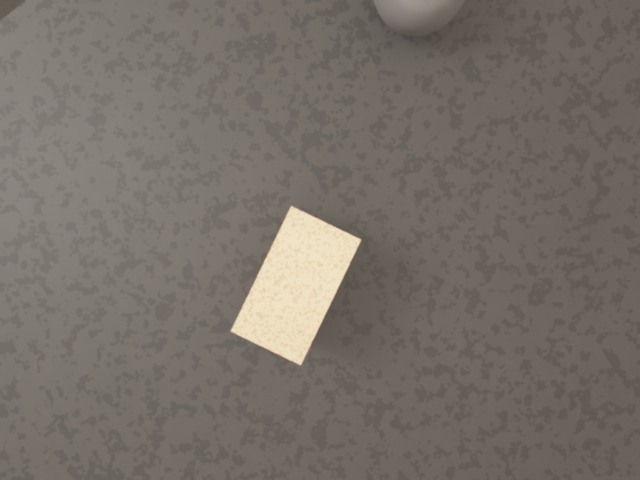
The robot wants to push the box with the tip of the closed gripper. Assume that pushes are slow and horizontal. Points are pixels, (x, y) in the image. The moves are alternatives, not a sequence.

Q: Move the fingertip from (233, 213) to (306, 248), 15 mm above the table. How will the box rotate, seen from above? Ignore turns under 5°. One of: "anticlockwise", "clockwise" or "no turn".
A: clockwise

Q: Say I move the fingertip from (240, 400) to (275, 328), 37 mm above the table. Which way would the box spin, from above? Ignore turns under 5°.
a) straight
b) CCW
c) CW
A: a

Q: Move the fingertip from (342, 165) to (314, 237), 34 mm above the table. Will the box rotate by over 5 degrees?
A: No
